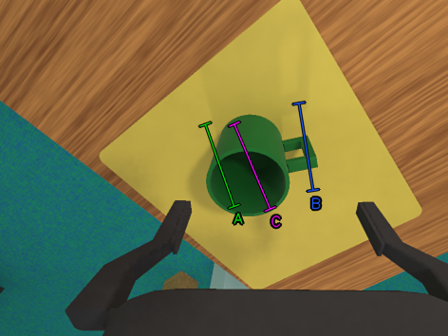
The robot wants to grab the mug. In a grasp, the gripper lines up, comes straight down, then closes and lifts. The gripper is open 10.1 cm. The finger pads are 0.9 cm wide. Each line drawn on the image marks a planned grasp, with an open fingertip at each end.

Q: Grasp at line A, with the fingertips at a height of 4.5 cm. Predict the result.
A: It slips out as the fingers close.
